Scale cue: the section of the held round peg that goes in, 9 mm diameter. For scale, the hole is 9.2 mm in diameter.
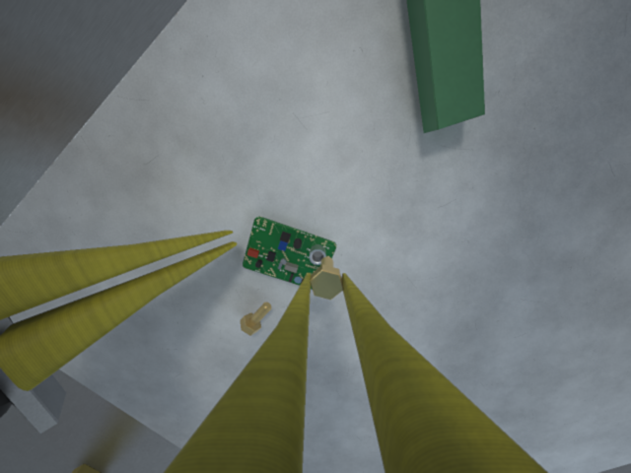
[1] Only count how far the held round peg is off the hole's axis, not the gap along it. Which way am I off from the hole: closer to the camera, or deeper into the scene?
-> Closer to the camera.

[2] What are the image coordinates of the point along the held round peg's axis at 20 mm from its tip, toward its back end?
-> (326, 275)

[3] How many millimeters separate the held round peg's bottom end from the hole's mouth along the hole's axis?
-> 16.2 mm

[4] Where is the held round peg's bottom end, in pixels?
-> (327, 261)

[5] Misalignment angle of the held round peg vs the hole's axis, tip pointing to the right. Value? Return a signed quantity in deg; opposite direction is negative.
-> +2.3

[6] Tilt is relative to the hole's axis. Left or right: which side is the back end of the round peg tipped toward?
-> Left

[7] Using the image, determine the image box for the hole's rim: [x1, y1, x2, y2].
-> [311, 251, 323, 262]

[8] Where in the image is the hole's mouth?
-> (317, 257)

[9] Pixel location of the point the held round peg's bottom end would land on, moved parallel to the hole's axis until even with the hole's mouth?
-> (326, 252)

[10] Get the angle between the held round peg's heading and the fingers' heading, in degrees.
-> 5.1

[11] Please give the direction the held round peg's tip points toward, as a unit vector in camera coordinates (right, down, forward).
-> [0.06, -0.31, 0.95]

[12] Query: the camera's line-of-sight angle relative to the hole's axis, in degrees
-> 25.4
